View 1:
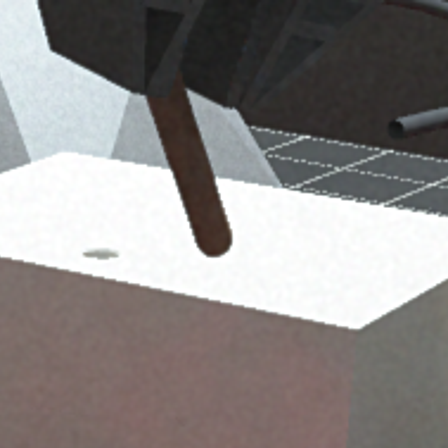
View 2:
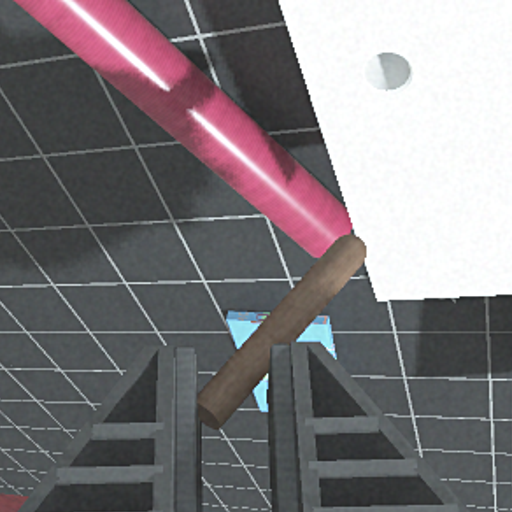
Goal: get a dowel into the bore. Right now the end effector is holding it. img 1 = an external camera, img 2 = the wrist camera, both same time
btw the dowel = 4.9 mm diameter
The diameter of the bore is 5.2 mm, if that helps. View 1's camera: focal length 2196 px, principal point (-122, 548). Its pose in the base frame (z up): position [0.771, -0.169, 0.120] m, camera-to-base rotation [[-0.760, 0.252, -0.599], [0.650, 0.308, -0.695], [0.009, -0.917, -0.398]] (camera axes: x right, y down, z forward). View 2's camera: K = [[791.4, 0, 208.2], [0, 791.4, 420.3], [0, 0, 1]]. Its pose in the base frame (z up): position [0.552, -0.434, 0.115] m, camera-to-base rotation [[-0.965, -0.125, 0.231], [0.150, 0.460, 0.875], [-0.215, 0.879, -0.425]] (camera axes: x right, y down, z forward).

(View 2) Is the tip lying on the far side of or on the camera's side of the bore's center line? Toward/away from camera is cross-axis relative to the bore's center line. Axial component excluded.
far side
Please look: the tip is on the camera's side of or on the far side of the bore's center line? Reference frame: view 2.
far side
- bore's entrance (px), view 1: (100, 253)
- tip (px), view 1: (219, 254)
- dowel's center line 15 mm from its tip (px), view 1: (186, 155)
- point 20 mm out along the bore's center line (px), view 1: (107, 106)
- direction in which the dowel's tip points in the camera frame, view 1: [0.36, 0.73, 0.58]
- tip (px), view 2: (358, 241)
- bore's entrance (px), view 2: (386, 74)
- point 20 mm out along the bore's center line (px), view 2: (363, 208)
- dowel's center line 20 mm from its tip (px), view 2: (271, 339)
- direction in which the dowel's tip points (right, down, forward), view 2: [0.62, -0.71, 0.34]
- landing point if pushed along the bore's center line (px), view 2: (363, 211)
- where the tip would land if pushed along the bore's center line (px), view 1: (216, 294)
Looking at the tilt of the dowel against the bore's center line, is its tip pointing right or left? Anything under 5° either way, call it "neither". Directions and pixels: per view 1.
right
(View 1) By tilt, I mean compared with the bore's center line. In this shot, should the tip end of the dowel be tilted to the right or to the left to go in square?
It should be tilted to the left.
